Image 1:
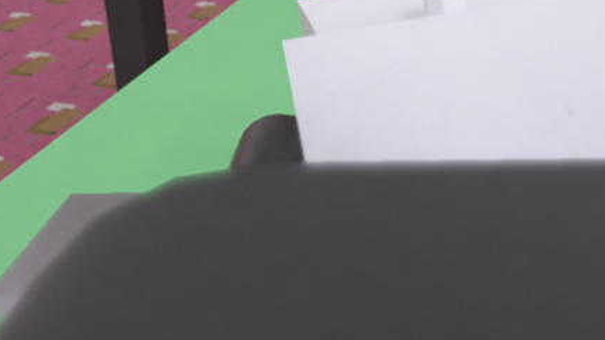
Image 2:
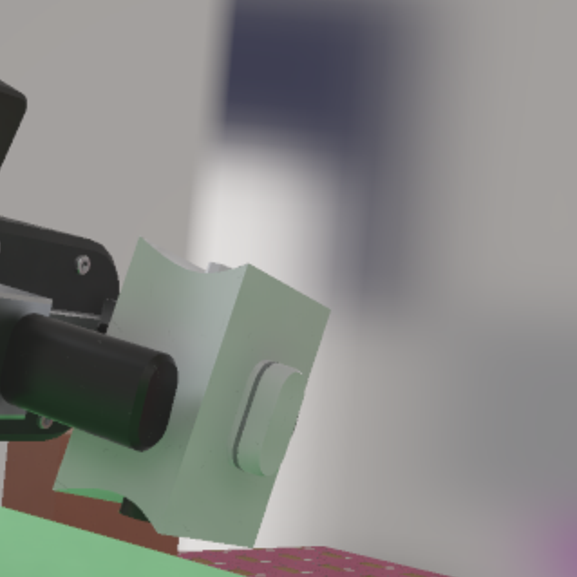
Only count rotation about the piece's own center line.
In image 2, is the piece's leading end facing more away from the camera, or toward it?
Toward

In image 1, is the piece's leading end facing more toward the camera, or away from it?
Away

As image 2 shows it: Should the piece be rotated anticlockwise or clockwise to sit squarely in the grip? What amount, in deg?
Anticlockwise, 9.0°
